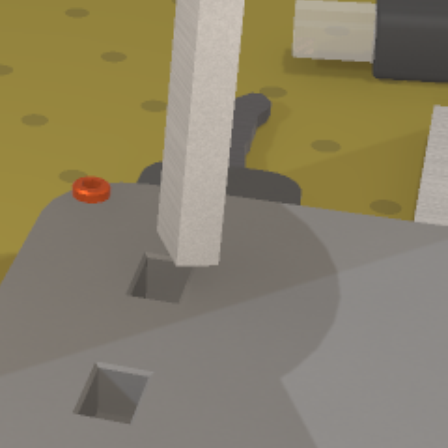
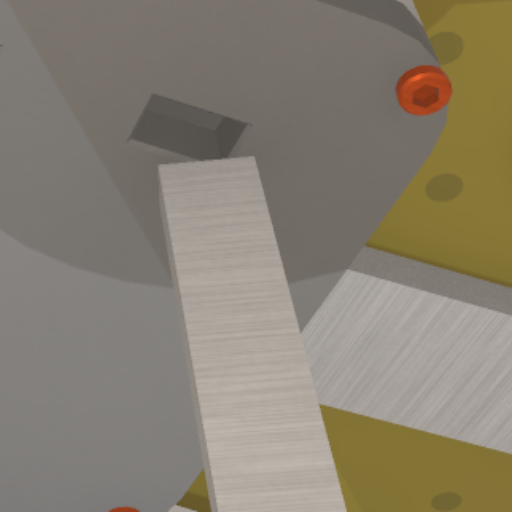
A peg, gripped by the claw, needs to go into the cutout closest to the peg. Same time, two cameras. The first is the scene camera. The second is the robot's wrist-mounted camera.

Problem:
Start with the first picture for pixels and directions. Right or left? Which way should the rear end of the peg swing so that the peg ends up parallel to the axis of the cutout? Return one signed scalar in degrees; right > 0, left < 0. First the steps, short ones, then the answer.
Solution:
Tip at (187, 247)
30 mm back along its center line: (206, 40)
If it were straight, that would be at (196, 44)
The difference has a component of 10.0 px right
At about 8.06 px/mm, that's 10.0 / 8.06 = 1.2 mm
Its rear end leans asin(1.2 / 30) = 2° that way, so its tip points left
So: -2
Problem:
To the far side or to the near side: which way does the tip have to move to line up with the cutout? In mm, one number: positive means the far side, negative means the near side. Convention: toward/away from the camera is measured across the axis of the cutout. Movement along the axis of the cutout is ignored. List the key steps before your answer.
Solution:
The first picture: tip at (187, 247), cutout at (162, 277)
The second picture: tip at (206, 179), cutout at (189, 134)
Let g be the gap along the axis, d the offset away from the first picture's camera, and s the offset to the right in the first picture
s ≈ 3.1 mm
In the first picture it looks 4.2 mm out along the axis: 0.86 g + 0.51 d = 4.2
In the second picture it looks 1.1 mm across the axis (right is positive): 0.93 d - 0.37 s = 1.1
Solving: g = 3.5 mm, d = 2.4 mm
So: -2.4
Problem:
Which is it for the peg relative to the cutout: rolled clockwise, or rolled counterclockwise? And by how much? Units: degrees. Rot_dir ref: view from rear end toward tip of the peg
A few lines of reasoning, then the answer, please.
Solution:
Across its tip, its midline runs from (166, 248) to (207, 247)
Matched to the cutout, that would run from (166, 244) to (208, 251)
So it's rolled about 26° counterclockwise
So: Counterclockwise, 26 deg
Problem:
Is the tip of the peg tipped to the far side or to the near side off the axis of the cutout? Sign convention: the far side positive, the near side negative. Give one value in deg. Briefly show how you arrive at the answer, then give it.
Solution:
If it were straight, the peg would be seen about 60° from end-on
It's seen about 63° from end-on
Its rear end leans 63 - 60 = 3° to the far side, so its tip points to the near side
So: -3
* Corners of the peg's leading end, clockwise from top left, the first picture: (156, 231), (197, 230), (218, 265), (176, 266)
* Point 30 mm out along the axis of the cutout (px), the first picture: (170, 76)
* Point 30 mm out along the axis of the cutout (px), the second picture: (219, 337)
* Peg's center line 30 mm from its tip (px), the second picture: (253, 404)
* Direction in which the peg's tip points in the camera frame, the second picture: [-0.02, -0.64, 0.77]
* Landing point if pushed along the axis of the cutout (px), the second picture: (202, 159)
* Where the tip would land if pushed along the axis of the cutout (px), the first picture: (186, 270)
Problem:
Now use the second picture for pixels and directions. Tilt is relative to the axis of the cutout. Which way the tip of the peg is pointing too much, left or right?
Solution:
It points too much to the left.
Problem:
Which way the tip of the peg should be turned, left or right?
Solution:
It should be turned to the right.
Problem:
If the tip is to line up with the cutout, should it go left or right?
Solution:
Left
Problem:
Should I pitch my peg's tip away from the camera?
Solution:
Yes.
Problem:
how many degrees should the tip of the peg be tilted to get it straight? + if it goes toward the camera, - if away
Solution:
-3°
